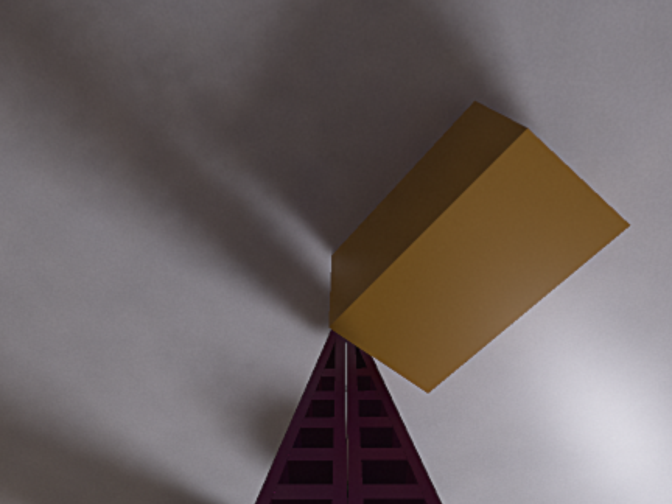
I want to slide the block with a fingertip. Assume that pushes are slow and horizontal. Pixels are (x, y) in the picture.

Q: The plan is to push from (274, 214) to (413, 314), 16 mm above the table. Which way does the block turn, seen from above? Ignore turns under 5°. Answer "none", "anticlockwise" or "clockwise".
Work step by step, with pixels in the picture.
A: In the picture, it goes mostly right.
The center of mass is at (452, 243).
The push's line passes below the center of mass.
Pushing right, below the center of mass, turns it counterclockwise.
Answer: anticlockwise
